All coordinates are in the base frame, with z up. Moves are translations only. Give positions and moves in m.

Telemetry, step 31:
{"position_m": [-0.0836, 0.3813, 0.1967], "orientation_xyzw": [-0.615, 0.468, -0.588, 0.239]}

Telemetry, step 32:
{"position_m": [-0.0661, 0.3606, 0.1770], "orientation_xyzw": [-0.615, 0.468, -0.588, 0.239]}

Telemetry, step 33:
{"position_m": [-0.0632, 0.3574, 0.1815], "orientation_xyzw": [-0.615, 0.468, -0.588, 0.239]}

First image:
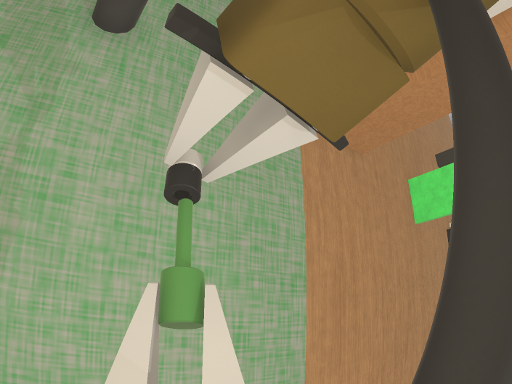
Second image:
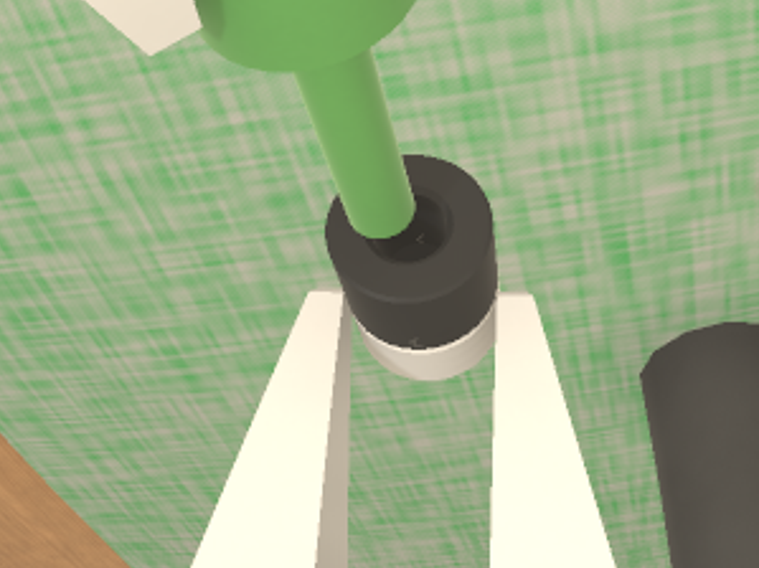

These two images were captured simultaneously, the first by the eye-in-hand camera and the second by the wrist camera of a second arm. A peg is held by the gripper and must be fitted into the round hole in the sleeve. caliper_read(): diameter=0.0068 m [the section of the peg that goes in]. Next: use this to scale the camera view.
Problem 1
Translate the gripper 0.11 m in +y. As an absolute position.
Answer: [-0.0632, 0.4674, 0.1815]
